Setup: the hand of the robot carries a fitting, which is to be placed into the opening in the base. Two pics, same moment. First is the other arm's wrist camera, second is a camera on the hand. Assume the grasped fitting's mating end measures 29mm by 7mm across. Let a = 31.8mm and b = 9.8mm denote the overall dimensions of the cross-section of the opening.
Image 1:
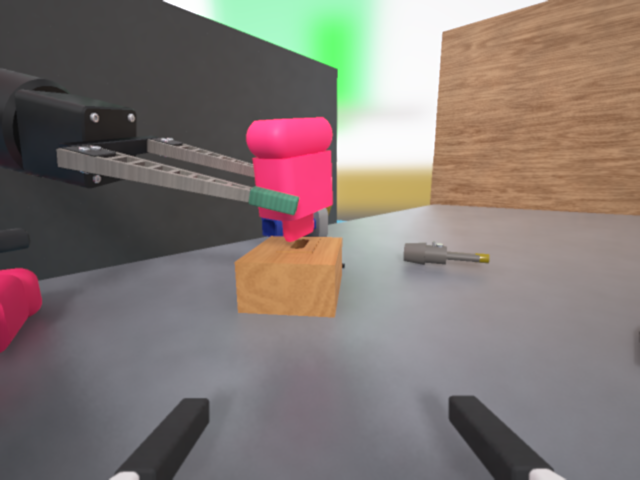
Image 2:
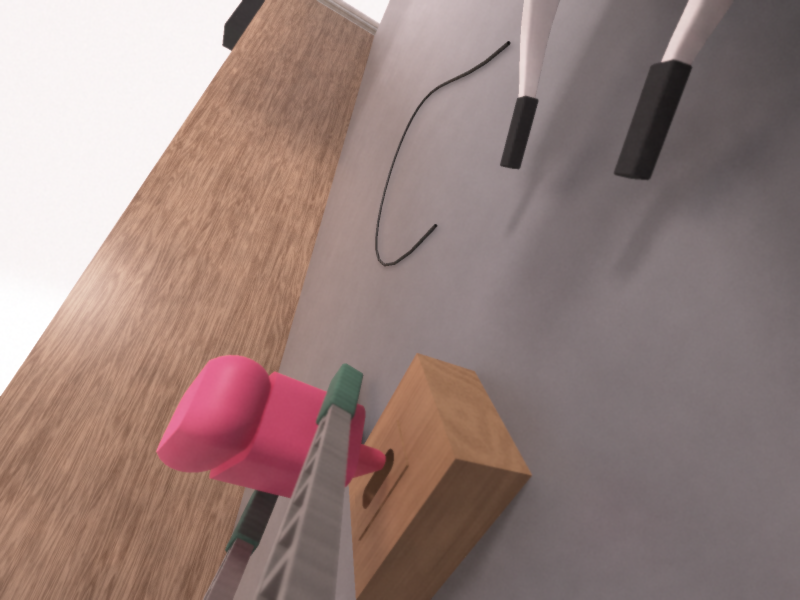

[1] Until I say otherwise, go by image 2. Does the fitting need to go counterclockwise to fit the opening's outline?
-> Yes
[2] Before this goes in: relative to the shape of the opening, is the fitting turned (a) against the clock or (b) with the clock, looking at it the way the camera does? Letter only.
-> b
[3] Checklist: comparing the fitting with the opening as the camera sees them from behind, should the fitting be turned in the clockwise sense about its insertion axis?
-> No
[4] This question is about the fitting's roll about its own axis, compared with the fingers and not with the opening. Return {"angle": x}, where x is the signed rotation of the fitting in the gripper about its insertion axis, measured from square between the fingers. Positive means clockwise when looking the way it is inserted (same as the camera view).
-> {"angle": 31.0}
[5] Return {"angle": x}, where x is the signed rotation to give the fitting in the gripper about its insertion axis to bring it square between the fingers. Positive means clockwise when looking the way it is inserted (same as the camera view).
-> {"angle": -31.0}
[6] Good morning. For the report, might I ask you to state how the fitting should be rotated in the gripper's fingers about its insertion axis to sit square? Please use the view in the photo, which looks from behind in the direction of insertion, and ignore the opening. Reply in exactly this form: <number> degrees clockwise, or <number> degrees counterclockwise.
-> 31.0 degrees counterclockwise
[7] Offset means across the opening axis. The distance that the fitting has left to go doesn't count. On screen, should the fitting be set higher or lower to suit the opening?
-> lower
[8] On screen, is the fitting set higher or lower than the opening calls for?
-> higher
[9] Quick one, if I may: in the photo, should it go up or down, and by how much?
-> Down, 4 mm
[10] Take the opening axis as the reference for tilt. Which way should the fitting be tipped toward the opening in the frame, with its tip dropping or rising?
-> rising
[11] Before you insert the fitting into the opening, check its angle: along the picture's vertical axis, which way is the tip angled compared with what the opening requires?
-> Down
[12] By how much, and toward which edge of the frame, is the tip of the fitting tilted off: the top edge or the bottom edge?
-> 5.0° toward the bottom edge
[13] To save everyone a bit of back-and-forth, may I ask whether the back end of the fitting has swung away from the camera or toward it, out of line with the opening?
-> Toward
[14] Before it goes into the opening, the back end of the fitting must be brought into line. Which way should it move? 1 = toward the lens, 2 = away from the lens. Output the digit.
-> 2
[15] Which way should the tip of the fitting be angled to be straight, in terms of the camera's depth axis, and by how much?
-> Toward the camera, 7.6°
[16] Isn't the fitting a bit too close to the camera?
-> Yes
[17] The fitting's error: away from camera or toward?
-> Toward the camera.
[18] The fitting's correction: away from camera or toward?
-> Away from the camera.
